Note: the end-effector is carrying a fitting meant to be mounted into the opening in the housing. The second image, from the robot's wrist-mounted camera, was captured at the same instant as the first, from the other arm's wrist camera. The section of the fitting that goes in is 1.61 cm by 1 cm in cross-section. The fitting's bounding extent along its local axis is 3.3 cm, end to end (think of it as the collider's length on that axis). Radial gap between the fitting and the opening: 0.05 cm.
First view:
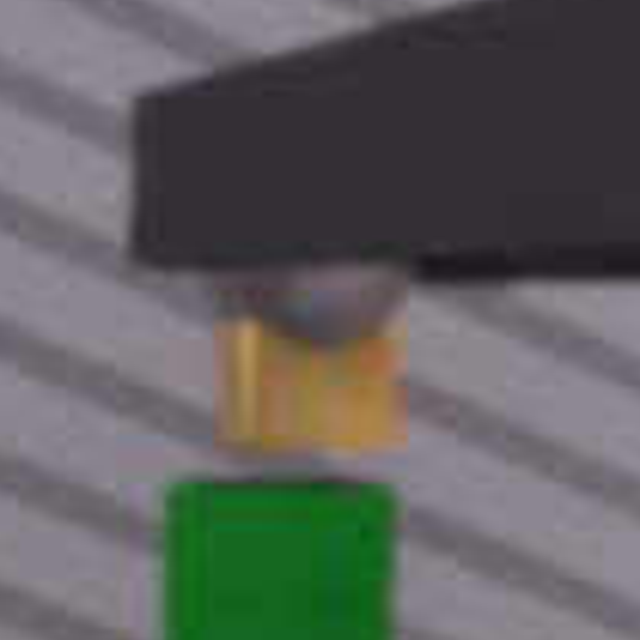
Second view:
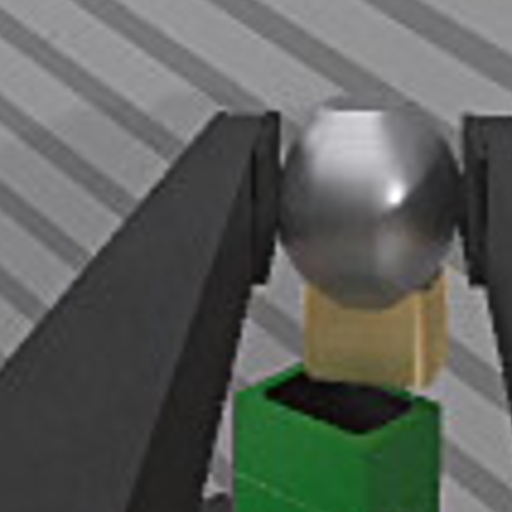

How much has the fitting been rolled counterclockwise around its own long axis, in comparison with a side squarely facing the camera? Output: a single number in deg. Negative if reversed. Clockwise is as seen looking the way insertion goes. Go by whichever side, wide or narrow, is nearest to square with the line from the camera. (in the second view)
-19
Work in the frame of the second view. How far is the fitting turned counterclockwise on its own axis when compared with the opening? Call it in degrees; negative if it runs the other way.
21
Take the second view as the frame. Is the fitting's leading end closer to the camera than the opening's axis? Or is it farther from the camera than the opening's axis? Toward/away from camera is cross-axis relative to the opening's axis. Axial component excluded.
Farther
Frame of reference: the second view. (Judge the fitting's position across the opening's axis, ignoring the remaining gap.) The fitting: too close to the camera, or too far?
Too far
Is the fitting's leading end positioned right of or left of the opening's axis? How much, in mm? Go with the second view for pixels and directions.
Right, 4.8 mm
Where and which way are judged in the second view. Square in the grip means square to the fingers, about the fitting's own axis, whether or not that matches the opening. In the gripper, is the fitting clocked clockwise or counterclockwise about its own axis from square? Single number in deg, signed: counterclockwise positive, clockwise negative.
-18
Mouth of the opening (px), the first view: [282, 483]
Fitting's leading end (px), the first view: [309, 447]
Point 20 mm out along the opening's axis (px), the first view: [287, 268]
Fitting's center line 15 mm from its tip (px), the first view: [305, 291]
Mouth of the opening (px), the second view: [336, 399]
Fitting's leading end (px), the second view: [376, 368]
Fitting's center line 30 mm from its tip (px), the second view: [366, 129]
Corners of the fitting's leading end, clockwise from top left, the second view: [330, 346], [447, 358], [426, 391], [304, 378]
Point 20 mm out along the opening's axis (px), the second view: [337, 241]
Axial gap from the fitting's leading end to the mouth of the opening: 3.1 mm
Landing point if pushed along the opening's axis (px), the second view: [376, 392]
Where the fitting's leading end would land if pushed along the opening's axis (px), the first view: [308, 480]
